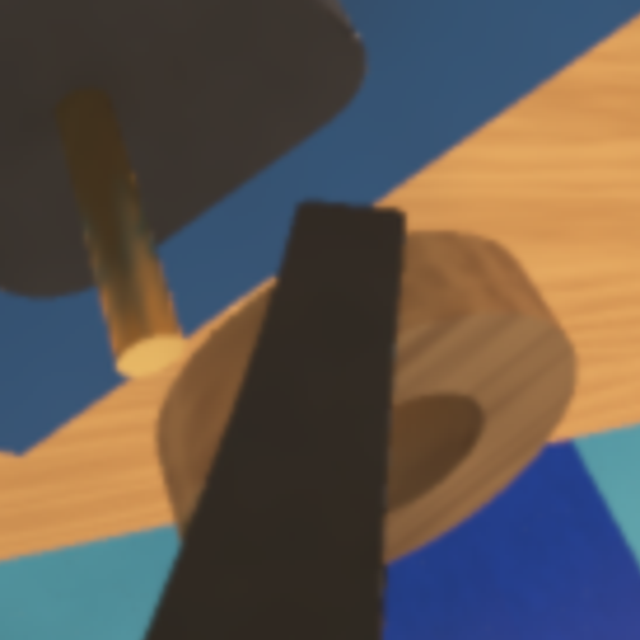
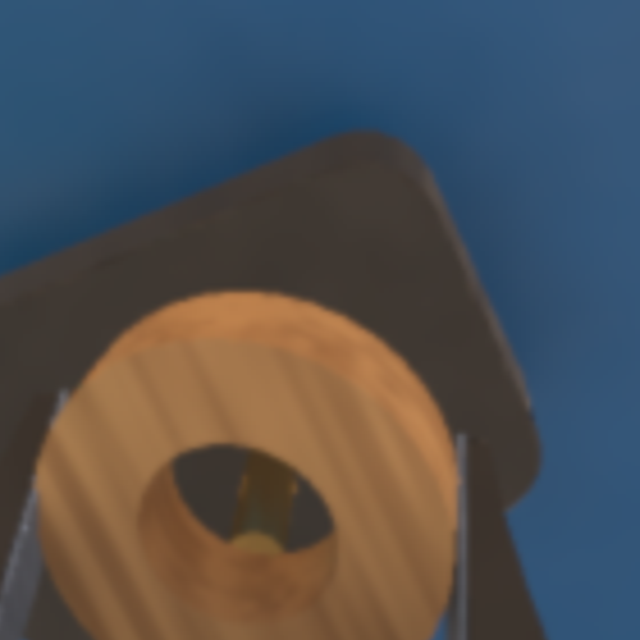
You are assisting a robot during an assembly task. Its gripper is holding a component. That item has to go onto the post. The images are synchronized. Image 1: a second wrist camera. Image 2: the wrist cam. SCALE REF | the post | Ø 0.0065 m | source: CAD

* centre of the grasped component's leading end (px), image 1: [354, 373]
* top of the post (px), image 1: [151, 355]
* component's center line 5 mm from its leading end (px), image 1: [374, 418]
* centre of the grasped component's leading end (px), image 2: [261, 472]
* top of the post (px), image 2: [255, 558]
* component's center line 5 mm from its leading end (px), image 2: [248, 504]
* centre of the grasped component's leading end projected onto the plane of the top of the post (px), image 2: [271, 420]
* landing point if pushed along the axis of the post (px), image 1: [321, 293]
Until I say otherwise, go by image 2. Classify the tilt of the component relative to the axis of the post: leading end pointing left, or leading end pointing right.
right
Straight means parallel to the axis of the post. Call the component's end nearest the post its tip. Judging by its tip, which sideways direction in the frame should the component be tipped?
Left
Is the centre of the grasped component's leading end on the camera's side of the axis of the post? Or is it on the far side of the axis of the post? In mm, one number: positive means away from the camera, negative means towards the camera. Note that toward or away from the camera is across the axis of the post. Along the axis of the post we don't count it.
-17.3
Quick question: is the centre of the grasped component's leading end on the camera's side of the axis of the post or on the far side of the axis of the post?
camera's side
